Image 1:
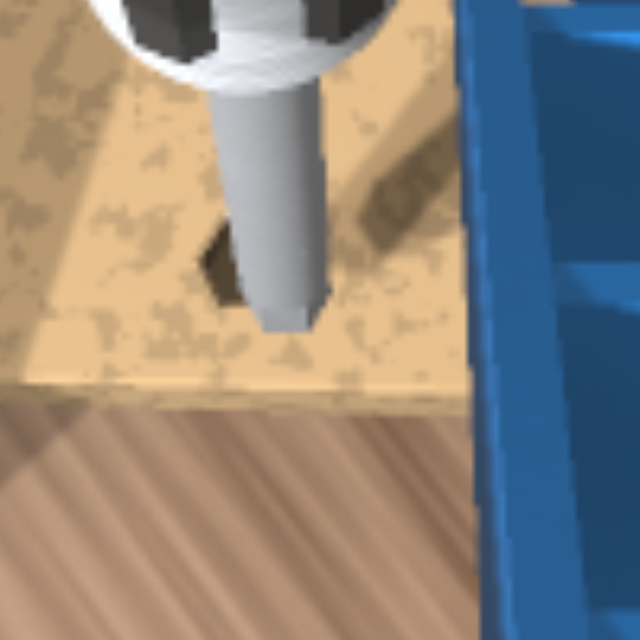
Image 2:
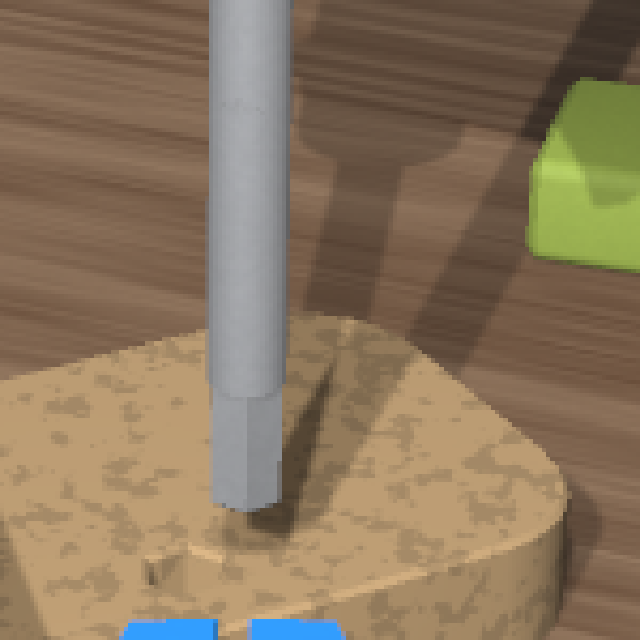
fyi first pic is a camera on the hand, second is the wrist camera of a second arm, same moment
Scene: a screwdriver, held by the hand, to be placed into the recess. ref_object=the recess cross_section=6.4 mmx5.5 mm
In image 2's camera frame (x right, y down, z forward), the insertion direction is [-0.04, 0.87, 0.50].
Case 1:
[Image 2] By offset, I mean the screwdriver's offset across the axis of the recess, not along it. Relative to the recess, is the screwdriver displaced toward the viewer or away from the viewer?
Toward the viewer

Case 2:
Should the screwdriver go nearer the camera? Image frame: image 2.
No

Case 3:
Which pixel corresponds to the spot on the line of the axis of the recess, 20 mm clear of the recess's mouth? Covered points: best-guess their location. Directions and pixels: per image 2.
(191, 336)

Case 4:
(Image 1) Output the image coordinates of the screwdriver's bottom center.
(287, 294)

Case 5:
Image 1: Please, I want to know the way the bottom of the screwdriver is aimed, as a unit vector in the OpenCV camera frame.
[0.01, 0.39, 0.92]

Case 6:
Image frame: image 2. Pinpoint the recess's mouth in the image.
(186, 569)

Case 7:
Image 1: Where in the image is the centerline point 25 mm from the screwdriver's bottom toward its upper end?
(278, 216)

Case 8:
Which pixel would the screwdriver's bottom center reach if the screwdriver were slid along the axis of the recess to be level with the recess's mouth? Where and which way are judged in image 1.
(288, 314)

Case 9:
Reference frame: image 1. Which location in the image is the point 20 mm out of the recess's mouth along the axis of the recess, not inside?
(241, 200)

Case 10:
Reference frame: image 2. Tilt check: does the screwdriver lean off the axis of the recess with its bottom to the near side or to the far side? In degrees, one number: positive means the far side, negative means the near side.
0

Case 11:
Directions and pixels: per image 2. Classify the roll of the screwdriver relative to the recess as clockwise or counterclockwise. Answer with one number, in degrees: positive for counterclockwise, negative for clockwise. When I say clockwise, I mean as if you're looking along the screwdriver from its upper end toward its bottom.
+2

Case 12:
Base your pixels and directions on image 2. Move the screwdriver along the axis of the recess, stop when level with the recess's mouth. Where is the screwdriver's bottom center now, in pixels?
(242, 582)

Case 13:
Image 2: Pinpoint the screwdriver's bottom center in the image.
(245, 496)

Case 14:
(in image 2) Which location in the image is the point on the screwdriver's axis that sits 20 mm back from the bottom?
(248, 255)

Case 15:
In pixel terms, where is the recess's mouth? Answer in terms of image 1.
(248, 259)

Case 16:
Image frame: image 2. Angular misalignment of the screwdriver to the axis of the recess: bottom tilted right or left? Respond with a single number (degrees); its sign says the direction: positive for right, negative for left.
+1
